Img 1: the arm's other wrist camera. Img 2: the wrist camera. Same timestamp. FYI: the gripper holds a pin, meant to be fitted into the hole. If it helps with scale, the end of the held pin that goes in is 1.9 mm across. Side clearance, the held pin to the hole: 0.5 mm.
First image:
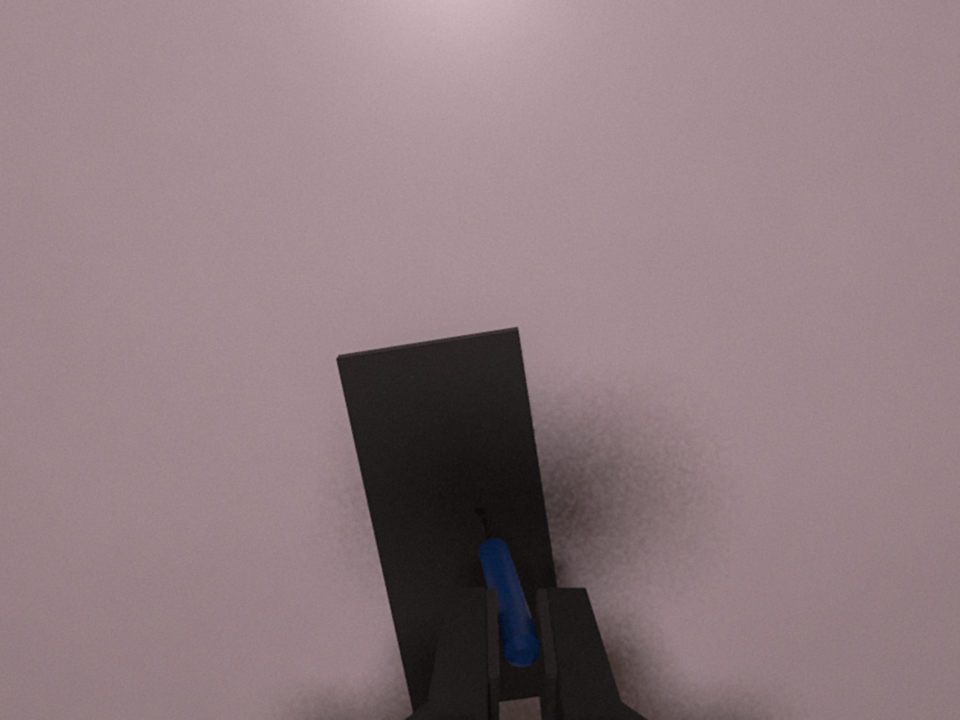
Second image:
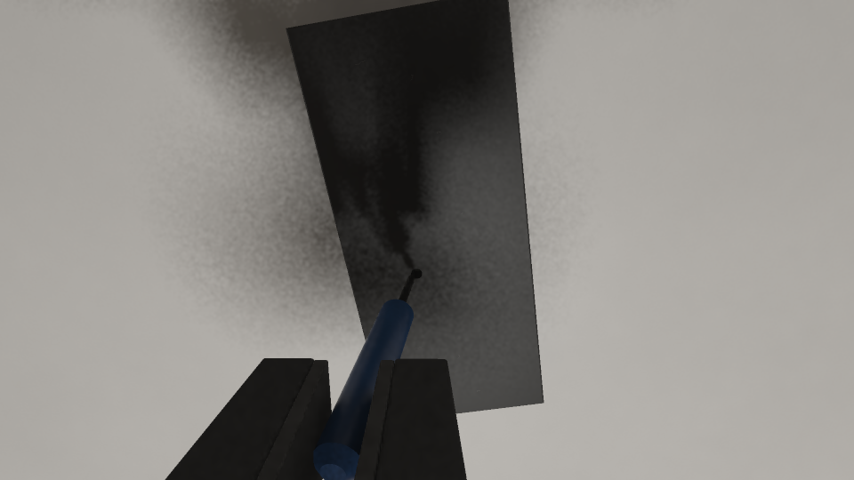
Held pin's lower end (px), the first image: (482, 515)
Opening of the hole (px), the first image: (479, 510)
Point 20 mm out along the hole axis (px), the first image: (479, 546)
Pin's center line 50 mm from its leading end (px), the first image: (514, 621)
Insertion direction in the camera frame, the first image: [0.00, -0.26, 0.97]
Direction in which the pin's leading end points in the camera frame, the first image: [-0.13, -0.25, 0.96]
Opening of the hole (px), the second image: (416, 273)
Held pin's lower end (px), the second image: (413, 273)
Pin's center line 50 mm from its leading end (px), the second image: (357, 411)
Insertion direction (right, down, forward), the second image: [0.01, -0.37, 0.93]
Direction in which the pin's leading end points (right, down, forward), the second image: [0.14, -0.37, 0.92]
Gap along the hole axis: 1.4 mm
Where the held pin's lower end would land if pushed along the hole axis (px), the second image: (413, 271)
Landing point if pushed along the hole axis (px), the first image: (482, 512)

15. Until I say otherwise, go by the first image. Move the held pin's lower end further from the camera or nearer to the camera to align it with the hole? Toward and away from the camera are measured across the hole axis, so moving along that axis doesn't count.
Nearer

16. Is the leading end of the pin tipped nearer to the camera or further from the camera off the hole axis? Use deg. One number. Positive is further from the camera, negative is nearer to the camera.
0.4

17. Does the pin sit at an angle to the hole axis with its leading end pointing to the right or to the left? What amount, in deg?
Left, 7.4 deg

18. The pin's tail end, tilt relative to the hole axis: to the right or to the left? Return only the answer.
Right

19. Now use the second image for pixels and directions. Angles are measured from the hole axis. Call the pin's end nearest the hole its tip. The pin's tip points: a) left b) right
b

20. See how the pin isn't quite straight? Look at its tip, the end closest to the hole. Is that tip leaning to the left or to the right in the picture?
Right

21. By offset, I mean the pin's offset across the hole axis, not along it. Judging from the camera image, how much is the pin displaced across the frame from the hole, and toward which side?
0.9 mm toward the left

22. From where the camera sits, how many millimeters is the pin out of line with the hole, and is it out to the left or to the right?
0.9 mm, to the left
